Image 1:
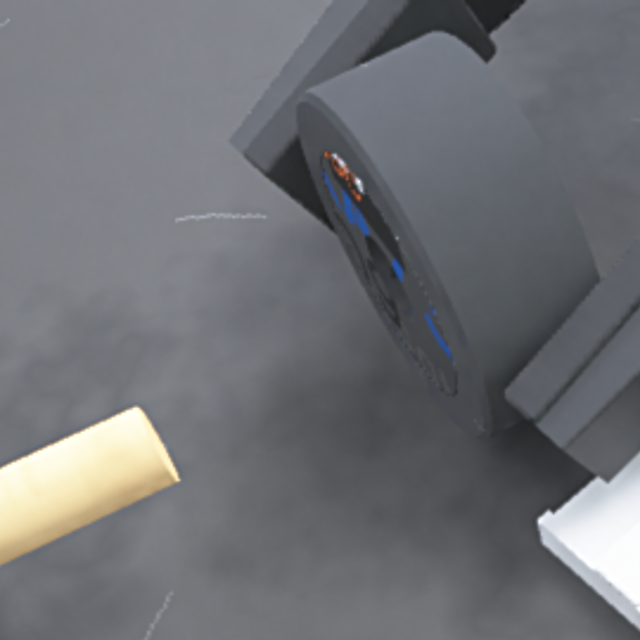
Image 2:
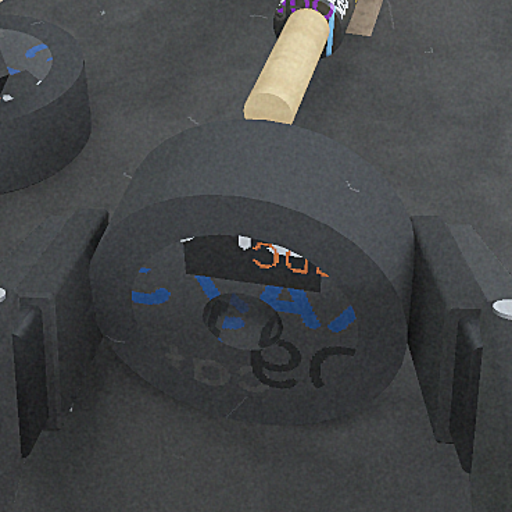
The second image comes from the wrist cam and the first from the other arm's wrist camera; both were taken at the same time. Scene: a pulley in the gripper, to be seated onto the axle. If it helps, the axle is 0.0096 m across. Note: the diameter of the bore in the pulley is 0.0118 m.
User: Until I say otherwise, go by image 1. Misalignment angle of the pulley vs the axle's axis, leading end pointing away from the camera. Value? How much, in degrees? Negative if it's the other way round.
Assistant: -3

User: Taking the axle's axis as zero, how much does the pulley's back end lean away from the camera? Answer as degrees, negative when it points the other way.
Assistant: 3

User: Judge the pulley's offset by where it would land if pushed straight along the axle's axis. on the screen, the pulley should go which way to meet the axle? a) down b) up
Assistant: a

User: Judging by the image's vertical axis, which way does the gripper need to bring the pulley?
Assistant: Down

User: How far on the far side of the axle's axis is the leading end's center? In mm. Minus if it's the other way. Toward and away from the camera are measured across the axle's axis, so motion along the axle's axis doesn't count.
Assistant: 6

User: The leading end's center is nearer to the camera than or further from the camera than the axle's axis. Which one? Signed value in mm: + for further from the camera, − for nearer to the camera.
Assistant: 6

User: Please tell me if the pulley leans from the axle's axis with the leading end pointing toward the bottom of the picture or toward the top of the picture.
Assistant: down
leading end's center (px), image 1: (389,278)
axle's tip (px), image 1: (158,444)
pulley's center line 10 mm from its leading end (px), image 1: (458,243)
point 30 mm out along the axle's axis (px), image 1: (390,337)
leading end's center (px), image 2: (266,239)
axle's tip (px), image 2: (268,114)
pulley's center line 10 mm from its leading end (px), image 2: (253,282)
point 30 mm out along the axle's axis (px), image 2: (222,214)
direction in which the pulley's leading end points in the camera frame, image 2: [0.21, -0.62, 0.75]
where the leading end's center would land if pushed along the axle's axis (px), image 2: (312,122)
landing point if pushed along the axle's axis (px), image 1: (134,393)
